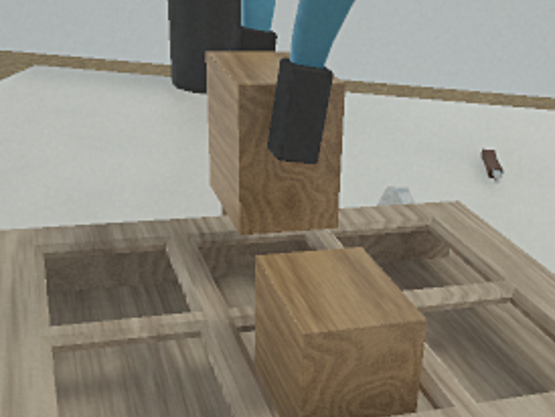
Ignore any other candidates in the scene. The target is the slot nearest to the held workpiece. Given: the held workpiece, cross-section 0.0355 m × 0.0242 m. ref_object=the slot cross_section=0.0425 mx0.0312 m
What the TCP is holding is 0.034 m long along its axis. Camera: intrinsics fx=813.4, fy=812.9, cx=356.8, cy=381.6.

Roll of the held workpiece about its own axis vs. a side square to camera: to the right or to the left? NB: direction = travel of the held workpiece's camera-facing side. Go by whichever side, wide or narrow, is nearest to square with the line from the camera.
Right
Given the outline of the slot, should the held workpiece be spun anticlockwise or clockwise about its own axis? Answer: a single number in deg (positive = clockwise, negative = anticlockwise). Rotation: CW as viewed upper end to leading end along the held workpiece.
0
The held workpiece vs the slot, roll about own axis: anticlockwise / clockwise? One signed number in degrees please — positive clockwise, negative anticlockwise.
0
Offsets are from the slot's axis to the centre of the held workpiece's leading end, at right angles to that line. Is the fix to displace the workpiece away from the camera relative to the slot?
No
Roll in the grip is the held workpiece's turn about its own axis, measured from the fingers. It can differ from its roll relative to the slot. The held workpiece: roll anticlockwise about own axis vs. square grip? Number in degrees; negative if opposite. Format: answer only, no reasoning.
0
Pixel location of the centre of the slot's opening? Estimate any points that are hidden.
(270, 262)
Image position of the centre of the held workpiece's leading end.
(270, 206)
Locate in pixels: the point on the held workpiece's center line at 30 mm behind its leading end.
(271, 84)
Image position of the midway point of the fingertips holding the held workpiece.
(266, 129)
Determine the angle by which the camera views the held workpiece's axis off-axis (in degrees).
70°
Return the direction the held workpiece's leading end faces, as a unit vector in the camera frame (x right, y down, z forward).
[-0.06, 0.85, 0.53]
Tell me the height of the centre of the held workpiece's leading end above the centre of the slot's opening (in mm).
13.2 mm
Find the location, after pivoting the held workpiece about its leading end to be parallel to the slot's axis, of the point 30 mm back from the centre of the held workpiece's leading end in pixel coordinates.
(271, 84)
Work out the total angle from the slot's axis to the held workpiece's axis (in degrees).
0°
